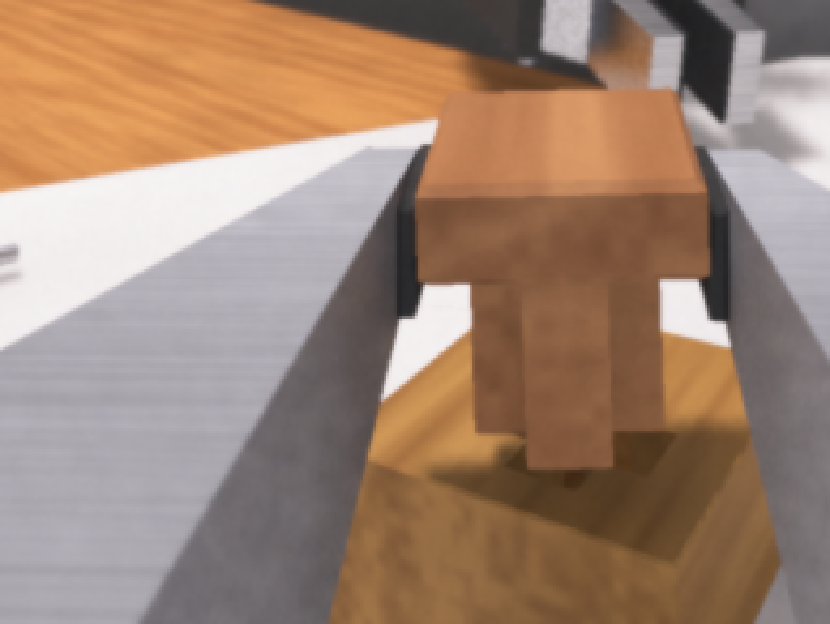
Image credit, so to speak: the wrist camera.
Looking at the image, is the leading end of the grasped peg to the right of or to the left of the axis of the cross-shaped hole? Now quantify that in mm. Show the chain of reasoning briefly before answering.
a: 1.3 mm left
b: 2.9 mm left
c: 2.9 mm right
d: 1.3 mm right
Tip at [569, 411], cross-shaped hole at [580, 430]
Gap along the axis ≈ 5.8 mm
Pushed straight in, it lands at [569, 465]
Its miss has a component of 11.3 px to the left
Scale that way ≈ 8.88 px/mm
Offset = 11.3 / 8.88 = 1.3 mm
=> a
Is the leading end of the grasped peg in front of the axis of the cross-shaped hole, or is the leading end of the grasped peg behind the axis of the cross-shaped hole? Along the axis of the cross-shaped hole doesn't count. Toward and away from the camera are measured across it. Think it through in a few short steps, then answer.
Tip at [569, 411], cross-shaped hole at [580, 430]
Gap along the axis ≈ 5.8 mm
Pushed straight in, it lands at [569, 465]
Its miss has a component of 35.1 px toward the viewer
Scale that way ≈ 5.32 px/mm
Offset = 35.1 / 5.32 = 6.6 mm
=> in front
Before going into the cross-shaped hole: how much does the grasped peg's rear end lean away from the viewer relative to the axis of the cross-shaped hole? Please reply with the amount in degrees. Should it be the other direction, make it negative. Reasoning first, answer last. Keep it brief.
If it were straight, the grasped peg would be seen about 61° from end-on
It's seen about 58° from end-on
Its rear end leans 61 - 58 = 3° toward the viewer, so its tip points away from the viewer
=> -3
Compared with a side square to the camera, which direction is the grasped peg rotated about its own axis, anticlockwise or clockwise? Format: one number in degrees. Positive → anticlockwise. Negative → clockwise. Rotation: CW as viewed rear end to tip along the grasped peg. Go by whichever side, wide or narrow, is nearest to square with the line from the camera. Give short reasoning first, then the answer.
Across its tip, its midline runs from [483, 413] to [655, 410]
Square to the camera, that would run from [483, 413] to [655, 409]
So it's rolled about 1° clockwise
=> -1
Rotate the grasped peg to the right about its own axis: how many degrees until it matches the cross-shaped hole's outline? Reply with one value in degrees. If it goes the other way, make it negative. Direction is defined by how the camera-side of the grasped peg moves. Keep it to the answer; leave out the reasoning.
-27
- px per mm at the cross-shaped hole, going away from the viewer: 5.1
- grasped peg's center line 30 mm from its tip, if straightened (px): [569, 137]
